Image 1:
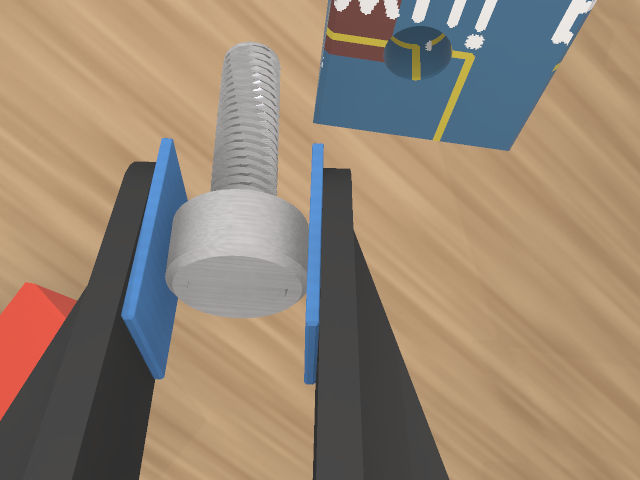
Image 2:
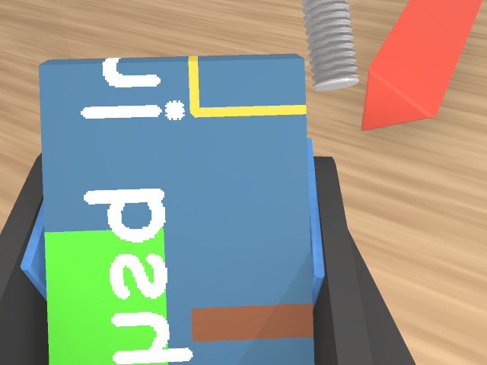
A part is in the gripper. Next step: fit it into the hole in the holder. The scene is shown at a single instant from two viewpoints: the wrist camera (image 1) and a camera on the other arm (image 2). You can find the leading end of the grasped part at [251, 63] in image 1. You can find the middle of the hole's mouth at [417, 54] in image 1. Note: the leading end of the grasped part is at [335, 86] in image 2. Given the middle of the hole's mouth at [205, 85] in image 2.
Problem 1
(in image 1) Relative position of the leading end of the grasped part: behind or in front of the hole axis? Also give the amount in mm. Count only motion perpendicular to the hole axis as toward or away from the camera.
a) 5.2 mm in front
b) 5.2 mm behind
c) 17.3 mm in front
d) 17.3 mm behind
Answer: b
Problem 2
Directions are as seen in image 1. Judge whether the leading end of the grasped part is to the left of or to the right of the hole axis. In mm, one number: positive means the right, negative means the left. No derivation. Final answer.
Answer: -27.5
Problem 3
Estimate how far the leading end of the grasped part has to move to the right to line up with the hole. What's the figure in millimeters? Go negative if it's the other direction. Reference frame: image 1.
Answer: 27.5
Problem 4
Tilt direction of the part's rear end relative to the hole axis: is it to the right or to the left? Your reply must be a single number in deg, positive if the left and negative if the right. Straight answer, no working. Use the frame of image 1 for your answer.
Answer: -6
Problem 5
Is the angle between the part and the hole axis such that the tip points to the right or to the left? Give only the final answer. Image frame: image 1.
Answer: Left
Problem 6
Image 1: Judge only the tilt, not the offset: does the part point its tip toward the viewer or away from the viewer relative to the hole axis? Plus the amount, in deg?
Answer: 1° away
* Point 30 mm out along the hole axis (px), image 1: [417, 201]
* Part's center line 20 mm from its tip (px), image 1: [246, 151]
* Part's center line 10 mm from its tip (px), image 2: [329, 38]
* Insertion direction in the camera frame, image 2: [0.03, 1.00, 0.01]
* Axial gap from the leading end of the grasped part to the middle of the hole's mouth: 0.6 mm
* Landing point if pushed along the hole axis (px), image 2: [336, 89]
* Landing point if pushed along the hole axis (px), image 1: [252, 61]
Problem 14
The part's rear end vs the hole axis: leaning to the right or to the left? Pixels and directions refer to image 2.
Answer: Left
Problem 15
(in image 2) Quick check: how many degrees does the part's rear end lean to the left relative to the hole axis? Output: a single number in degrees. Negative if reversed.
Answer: 6
